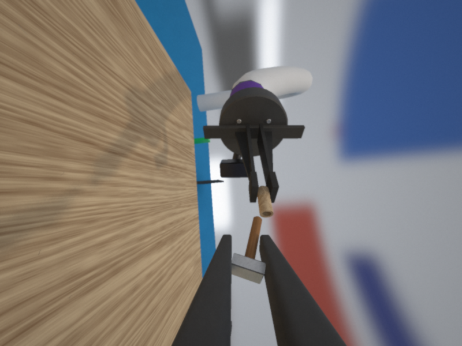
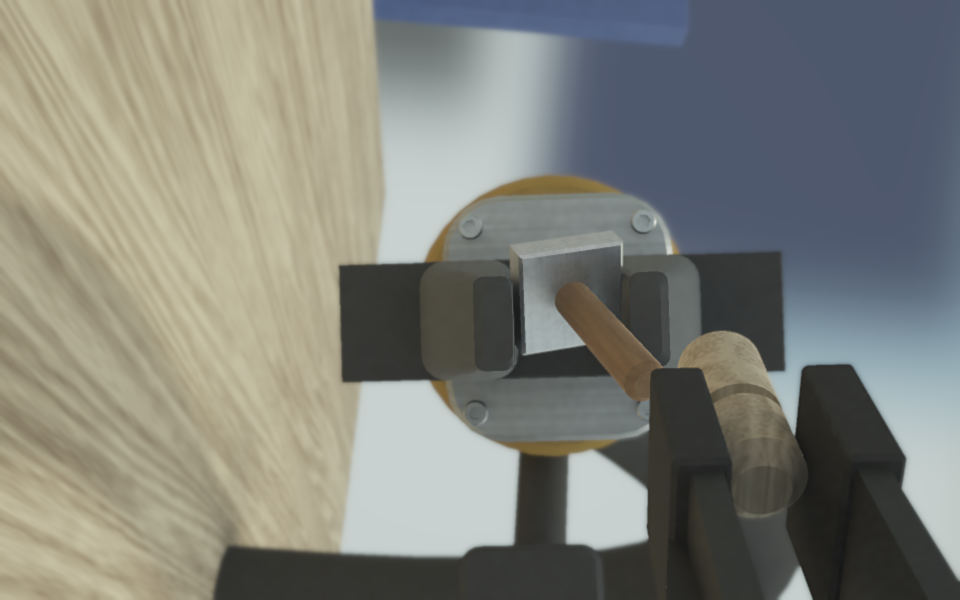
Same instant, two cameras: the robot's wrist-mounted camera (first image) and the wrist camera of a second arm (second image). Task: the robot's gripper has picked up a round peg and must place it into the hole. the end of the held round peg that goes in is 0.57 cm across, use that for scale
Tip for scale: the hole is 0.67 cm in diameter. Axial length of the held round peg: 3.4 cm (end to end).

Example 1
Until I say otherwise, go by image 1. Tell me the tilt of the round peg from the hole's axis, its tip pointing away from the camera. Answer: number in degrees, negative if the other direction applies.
+5.7

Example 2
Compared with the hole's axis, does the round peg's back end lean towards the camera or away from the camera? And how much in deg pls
Towards, 5.7°

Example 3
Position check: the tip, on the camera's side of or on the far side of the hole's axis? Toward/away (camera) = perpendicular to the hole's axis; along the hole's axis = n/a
Camera's side

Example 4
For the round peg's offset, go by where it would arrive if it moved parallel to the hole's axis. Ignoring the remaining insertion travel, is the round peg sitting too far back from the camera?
No.
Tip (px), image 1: [258, 217]
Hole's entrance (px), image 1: [266, 214]
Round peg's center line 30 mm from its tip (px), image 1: [247, 266]
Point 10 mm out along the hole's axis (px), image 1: [268, 227]
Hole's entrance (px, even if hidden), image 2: [719, 367]
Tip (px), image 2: [648, 384]
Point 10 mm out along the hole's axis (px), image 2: [705, 328]
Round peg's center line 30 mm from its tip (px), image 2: [569, 295]
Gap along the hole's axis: 6 mm
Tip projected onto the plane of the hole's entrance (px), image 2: [654, 411]
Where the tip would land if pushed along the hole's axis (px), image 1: [257, 209]

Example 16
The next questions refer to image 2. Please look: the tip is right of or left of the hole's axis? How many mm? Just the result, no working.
Left, 9 mm

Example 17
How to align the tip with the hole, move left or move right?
Right
